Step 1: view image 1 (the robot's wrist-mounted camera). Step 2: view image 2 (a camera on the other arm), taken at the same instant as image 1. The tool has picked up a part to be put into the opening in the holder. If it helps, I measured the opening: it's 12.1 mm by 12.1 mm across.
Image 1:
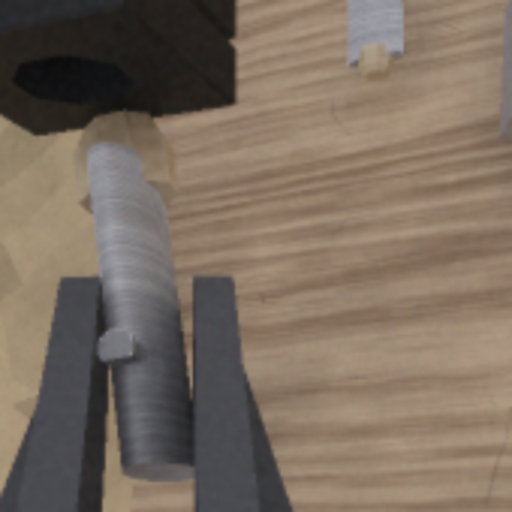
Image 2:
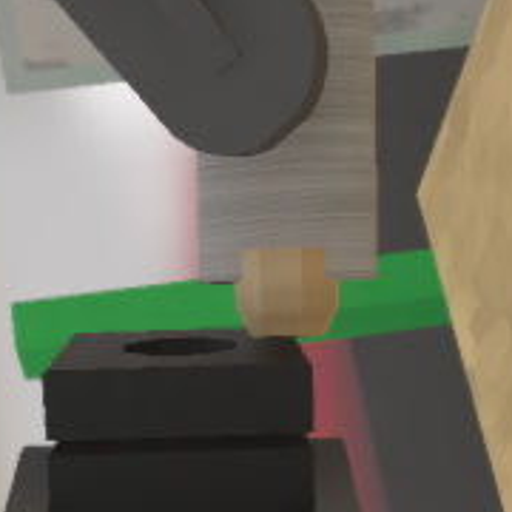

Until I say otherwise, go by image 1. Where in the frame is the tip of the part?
(120, 126)
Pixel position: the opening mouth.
(72, 81)
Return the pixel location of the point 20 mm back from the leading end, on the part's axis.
(141, 294)
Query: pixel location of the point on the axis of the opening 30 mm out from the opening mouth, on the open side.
(58, 367)
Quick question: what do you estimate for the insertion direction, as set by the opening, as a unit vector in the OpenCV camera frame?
[0.02, -0.96, 0.27]
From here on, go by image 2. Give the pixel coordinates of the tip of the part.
(288, 336)
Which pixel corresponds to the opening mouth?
(179, 346)
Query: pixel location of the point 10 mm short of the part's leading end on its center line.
(286, 242)
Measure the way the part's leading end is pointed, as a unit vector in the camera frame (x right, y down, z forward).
[0.02, 1.00, 0.06]
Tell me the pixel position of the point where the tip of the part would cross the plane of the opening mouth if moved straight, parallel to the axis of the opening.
(288, 343)
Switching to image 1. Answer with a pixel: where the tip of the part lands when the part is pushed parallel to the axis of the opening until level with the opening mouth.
(120, 119)
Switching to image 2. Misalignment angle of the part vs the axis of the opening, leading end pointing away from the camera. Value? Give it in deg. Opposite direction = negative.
-9
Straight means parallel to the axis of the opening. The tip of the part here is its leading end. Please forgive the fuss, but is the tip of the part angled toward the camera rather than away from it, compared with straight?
Yes
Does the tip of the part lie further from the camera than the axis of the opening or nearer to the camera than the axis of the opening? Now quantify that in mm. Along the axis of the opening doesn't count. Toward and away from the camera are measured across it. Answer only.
0 mm
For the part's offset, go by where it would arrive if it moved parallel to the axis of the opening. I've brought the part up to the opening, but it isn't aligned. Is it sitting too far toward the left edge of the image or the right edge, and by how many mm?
The right edge, 12 mm
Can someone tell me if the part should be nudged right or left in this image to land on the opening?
It should be nudged left.
